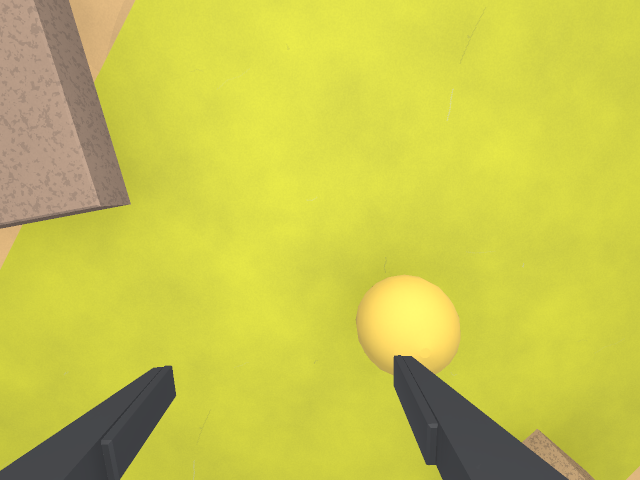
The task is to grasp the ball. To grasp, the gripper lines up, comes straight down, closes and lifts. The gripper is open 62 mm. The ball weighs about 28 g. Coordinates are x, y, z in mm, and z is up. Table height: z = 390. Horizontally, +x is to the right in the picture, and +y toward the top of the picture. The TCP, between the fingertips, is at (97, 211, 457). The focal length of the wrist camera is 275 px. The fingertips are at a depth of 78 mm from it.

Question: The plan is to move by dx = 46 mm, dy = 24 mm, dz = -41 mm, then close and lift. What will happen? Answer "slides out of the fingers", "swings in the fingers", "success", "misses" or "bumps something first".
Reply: misses
